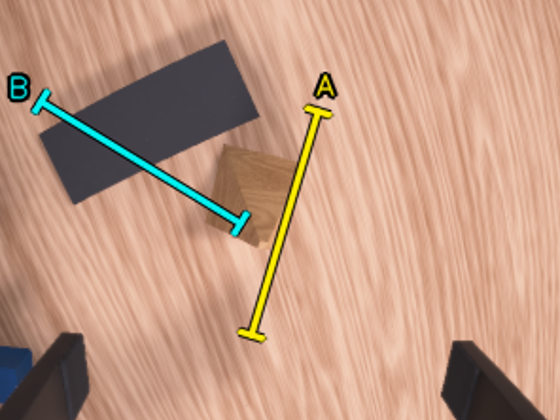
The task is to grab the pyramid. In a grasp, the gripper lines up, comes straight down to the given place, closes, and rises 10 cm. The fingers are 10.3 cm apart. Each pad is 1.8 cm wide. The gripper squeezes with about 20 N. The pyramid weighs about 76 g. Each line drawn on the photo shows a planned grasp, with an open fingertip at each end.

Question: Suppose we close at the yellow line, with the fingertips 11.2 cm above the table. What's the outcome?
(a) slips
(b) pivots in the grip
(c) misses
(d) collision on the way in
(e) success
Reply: e
